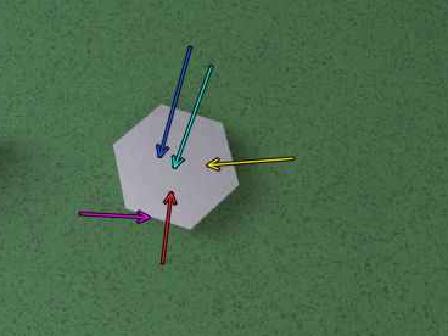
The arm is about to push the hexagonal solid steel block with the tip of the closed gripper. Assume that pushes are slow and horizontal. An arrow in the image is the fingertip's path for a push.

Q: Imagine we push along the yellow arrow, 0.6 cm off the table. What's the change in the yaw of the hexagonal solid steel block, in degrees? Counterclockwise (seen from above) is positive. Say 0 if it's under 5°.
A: 0
